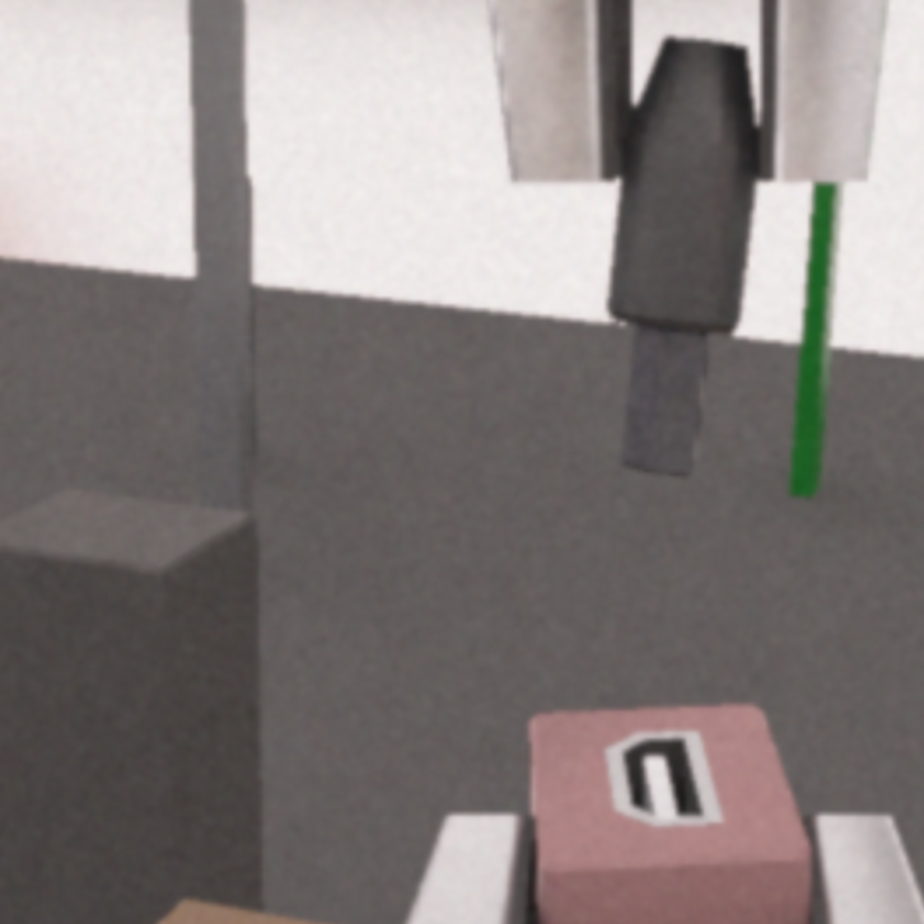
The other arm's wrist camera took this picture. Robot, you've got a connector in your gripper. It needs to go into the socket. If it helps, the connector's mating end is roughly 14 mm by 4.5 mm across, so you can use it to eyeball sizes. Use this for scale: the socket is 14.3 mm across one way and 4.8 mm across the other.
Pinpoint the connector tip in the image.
(659, 461)
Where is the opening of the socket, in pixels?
(660, 777)
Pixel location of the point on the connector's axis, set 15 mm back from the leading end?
(686, 227)
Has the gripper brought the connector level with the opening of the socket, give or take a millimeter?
no
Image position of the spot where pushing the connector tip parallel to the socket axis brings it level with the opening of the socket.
(663, 800)
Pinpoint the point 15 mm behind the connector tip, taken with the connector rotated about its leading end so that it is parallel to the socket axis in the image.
(656, 228)
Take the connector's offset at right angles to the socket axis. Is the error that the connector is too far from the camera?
No
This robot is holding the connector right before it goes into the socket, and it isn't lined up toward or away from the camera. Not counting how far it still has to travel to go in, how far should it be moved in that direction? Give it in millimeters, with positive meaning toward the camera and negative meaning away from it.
-4.0 mm
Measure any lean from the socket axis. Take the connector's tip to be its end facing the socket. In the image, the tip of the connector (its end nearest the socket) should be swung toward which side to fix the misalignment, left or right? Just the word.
right
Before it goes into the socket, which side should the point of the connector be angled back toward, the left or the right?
It should be angled back toward the right.
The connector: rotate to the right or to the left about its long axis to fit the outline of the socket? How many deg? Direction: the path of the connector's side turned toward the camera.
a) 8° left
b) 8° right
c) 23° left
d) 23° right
b
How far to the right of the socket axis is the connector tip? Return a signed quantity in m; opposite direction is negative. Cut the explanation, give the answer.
0.0002
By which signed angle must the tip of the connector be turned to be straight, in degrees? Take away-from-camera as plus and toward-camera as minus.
+8°
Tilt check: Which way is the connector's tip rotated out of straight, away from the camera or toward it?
The tip is rotated 8° toward the camera.
